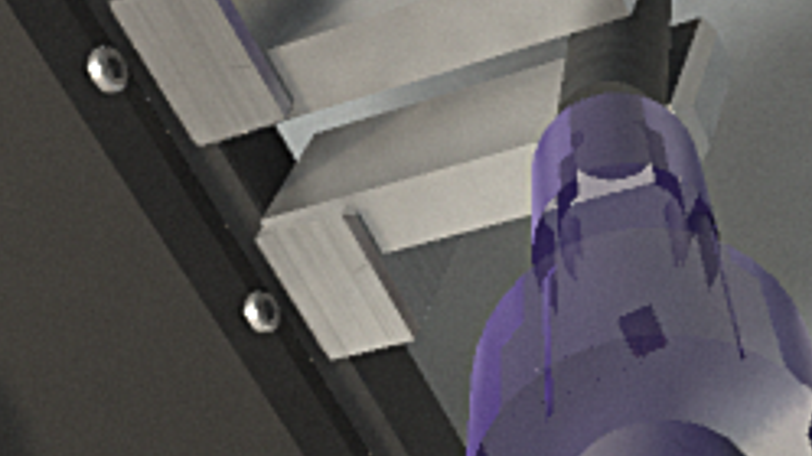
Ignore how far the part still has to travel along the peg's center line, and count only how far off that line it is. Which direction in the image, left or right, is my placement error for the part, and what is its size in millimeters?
Right, 1.0 mm
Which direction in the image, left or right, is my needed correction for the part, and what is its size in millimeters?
Left, 1.0 mm
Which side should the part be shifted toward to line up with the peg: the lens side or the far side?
the far side
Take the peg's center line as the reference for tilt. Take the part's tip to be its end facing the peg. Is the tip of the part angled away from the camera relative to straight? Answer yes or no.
yes
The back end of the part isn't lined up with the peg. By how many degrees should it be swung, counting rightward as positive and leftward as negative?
-4°
